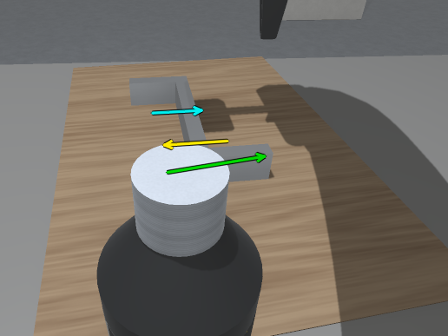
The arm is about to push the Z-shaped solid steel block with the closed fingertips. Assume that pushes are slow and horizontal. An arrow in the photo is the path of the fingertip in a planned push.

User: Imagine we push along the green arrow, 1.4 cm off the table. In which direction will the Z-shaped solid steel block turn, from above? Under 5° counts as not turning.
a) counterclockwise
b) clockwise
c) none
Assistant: a
